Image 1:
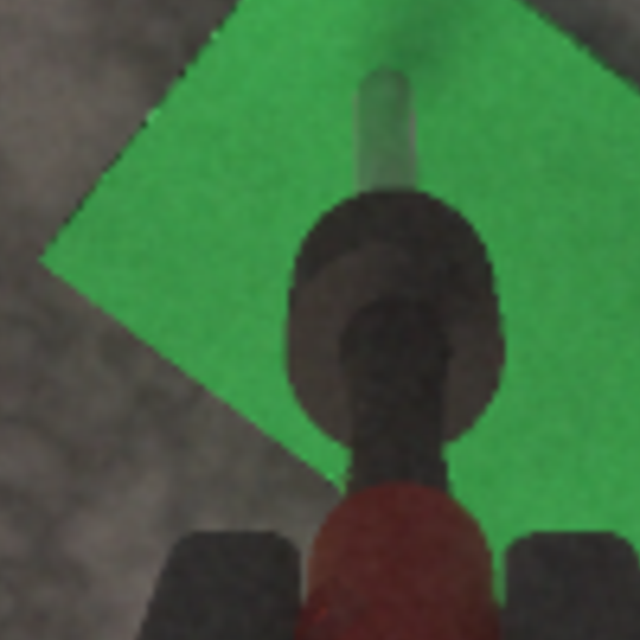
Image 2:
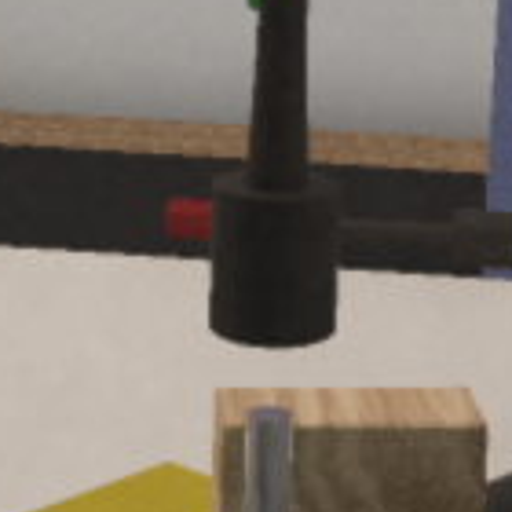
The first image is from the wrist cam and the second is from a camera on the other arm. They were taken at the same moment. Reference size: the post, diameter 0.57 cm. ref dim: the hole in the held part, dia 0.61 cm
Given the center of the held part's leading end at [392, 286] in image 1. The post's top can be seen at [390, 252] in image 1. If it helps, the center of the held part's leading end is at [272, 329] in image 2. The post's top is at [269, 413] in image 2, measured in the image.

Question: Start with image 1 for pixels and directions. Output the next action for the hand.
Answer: It's lined up and straight, so guide it straight on.
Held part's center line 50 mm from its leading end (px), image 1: [398, 494]
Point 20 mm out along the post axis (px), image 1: [392, 317]
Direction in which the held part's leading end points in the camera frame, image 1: [0.00, -0.12, 0.99]
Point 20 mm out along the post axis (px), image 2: [274, 257]
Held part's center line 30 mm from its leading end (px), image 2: [280, 87]
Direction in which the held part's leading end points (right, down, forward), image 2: [-0.03, 0.97, 0.25]
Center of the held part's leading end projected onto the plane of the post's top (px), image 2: [269, 413]
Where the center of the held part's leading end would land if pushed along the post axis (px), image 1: [391, 252]
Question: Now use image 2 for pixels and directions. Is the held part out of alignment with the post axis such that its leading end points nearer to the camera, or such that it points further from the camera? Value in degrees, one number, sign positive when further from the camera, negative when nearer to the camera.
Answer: 0
